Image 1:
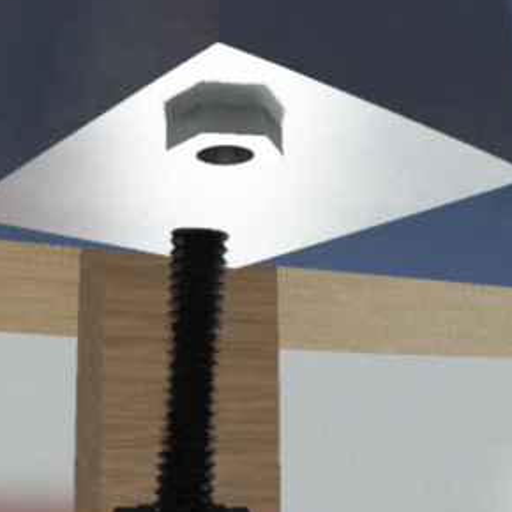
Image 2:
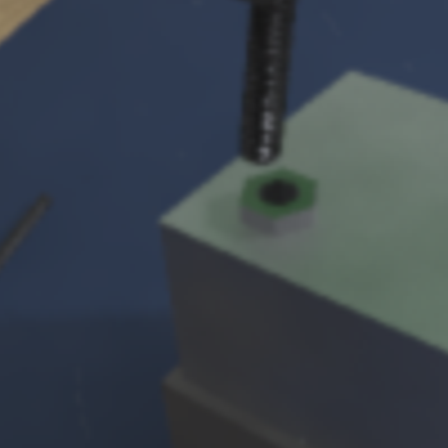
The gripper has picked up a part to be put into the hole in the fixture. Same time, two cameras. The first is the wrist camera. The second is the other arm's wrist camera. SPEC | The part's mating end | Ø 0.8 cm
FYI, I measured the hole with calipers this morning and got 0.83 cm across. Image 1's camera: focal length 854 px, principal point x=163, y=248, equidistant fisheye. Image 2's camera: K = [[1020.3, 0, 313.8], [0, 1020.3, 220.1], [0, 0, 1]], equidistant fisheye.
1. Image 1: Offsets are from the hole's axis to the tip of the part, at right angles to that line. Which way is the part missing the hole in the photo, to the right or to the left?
It's missing it to the left.
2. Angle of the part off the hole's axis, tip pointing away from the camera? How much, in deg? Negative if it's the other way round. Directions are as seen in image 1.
-6.4
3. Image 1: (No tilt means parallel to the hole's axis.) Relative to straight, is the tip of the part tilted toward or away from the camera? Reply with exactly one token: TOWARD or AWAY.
TOWARD
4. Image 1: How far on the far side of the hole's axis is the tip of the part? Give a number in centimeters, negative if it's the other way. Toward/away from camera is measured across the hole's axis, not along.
-0.32
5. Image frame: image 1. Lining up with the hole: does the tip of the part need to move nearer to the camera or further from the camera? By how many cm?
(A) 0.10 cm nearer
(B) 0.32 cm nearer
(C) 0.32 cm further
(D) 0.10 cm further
C
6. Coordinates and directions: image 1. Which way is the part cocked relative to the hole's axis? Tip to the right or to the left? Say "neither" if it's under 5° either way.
neither
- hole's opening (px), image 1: x=225, y=155
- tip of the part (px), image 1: x=200, y=232
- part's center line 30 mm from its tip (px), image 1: x=186, y=467
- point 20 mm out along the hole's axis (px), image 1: x=227, y=300
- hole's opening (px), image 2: x=278, y=192
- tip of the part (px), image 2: x=260, y=153
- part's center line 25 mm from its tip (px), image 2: x=270, y=35
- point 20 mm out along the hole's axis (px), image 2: x=275, y=103
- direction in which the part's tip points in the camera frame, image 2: [-0.10, 0.75, 0.66]
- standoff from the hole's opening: 1.17 cm
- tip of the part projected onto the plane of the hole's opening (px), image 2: x=262, y=204
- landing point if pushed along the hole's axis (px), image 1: x=199, y=147
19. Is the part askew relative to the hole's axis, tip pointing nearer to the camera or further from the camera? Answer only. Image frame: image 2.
further
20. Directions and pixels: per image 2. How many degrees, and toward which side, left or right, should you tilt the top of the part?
6.4 degrees, left
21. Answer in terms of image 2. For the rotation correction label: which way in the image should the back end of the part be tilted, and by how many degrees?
Left, 6.4°
